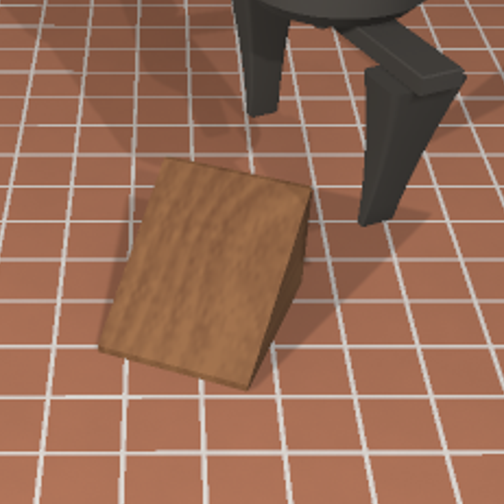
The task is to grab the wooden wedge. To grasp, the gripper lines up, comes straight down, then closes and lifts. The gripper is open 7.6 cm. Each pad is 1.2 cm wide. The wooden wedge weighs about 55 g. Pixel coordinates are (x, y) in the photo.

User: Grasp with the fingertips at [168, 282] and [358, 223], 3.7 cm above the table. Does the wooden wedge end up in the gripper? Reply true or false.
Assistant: false
